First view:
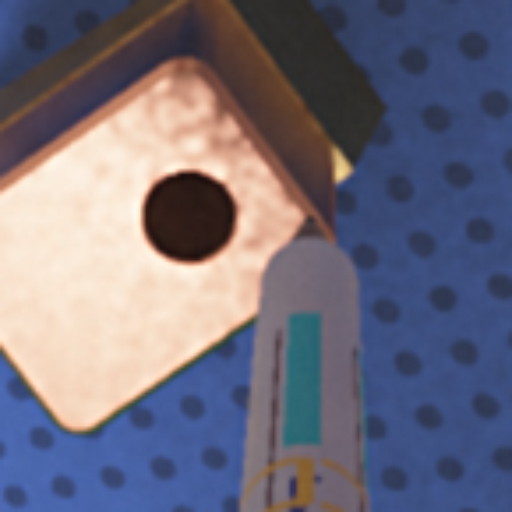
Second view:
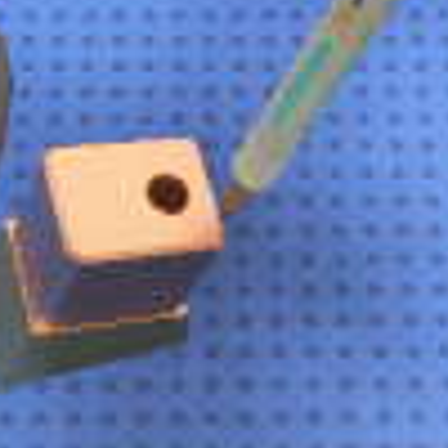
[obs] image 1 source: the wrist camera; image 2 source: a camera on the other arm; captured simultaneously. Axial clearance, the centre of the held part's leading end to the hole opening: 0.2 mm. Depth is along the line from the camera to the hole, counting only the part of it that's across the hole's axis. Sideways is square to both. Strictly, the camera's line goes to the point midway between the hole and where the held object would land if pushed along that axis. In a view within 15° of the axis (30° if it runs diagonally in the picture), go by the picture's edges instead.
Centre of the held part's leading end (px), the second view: [221, 219]
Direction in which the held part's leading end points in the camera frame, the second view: [-0.32, 0.51, 0.80]
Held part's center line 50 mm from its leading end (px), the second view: [305, 92]
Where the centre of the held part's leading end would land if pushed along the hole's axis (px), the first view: [310, 218]
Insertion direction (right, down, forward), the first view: [0.00, -0.13, 0.99]
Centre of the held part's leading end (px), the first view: [310, 219]
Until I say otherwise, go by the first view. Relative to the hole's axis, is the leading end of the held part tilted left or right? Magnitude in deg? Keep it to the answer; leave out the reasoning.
0°
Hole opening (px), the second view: [168, 193]
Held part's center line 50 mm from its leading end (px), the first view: [306, 401]
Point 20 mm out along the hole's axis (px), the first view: [176, 279]
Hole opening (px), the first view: [189, 217]
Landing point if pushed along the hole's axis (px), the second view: [221, 219]
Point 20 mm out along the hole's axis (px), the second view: [196, 145]
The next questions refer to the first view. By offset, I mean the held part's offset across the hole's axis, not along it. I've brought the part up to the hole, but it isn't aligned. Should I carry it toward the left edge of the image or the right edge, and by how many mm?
The left edge, 13 mm
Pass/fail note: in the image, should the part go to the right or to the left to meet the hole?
To the left
